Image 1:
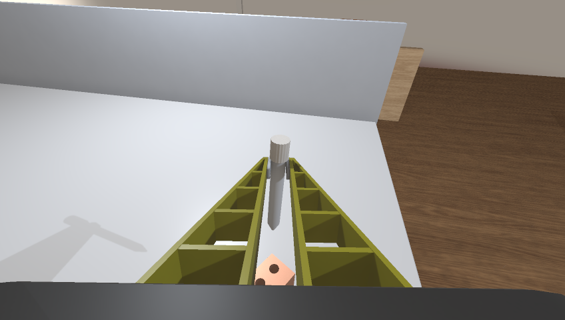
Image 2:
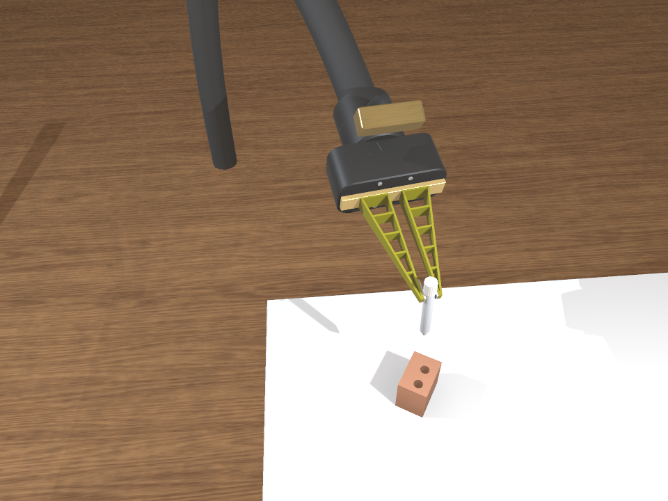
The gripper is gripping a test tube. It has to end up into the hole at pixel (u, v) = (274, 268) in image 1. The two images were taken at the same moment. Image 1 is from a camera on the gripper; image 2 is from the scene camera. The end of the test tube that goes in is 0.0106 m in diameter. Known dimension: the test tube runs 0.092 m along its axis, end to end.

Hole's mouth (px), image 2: (418, 384)
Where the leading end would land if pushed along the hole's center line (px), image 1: (272, 276)

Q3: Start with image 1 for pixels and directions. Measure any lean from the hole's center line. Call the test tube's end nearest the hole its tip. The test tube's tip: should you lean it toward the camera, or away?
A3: away

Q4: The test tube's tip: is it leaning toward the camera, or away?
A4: toward
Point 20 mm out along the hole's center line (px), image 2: (420, 374)
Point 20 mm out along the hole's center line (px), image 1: (274, 259)
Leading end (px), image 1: (272, 229)
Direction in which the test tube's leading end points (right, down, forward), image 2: [0.06, 0.67, 0.74]
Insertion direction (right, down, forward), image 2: [0.02, 0.71, 0.70]
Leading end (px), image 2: (424, 334)

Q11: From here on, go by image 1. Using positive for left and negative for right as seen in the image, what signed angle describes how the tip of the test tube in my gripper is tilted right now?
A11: 3°

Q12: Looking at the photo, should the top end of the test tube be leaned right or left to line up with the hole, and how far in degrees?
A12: Left, 3°

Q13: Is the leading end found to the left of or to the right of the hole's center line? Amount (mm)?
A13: 1.3 mm left
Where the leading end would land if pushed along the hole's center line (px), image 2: (416, 377)
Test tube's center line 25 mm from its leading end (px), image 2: (425, 321)

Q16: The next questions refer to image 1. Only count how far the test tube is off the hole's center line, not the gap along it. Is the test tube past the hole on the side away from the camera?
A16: No
